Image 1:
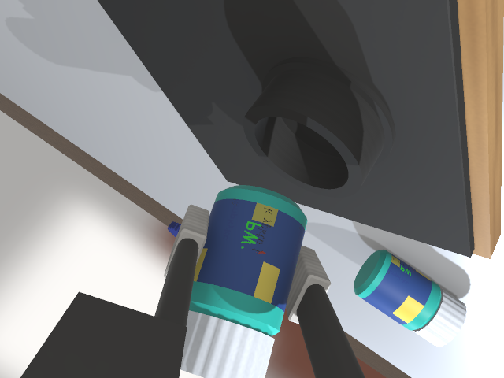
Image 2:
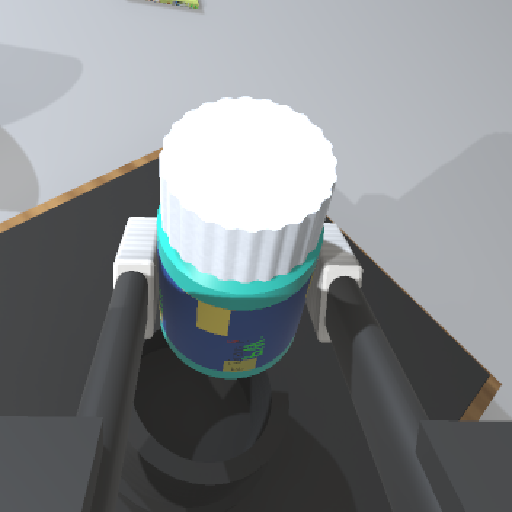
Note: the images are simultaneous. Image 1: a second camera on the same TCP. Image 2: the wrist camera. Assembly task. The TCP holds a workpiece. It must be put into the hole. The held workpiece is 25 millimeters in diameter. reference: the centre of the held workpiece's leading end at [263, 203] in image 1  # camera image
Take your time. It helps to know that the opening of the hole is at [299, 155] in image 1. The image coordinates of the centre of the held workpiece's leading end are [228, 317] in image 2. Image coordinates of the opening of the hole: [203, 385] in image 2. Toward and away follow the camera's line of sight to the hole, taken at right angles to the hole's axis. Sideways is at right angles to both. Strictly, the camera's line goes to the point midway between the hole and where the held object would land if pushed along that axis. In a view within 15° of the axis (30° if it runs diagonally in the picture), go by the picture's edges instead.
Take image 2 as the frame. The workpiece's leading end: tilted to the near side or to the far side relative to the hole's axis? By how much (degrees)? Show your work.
Leading end at [228, 317]
30 mm back along its center line: [240, 221]
If it were straight, that would be at [293, 220]
The difference has a component of 26.1 px to the near side
At about 4.74 px/mm, that's 26.1 / 4.74 = 5.5 mm
Its back end leans asin(5.5 / 30) = 11° that way, so its leading end points to the far side
So: far side, 11 deg

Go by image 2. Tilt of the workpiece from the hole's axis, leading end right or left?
right

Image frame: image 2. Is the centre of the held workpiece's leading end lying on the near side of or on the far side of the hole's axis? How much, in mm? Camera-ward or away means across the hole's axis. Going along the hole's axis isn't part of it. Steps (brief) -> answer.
Image 2: leading end at [228, 317], hole at [203, 385]
Image 1: leading end at [263, 203], hole at [299, 155]
Let g be the gap along the axis, d the offset away from image 2's camera, and s the offset to the right in image 2
s ≈ -3.3 mm
In image 2 it looks 12.2 mm out along the axis: 0.5 g + 0.87 d + 0.02 s = 12.2
In image 1 it looks 16.0 mm out along the axis: 0.88 g + 0.37 d - 0.28 s = 16.0
Solving: g = 14.8 mm, d = 5.6 mm
So: far side, 5.6 mm
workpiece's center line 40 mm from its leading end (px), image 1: [217, 357]
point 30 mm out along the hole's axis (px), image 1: [237, 247]
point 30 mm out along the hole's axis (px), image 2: [259, 306]
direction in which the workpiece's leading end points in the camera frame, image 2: [-0.08, 0.65, 0.75]
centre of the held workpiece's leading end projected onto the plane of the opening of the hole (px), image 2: [204, 353]
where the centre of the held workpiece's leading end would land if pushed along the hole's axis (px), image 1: [291, 162]

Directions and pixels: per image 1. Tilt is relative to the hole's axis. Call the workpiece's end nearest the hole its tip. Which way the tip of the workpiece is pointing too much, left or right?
It points too much to the left.

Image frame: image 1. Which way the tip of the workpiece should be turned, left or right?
It should be turned to the right.
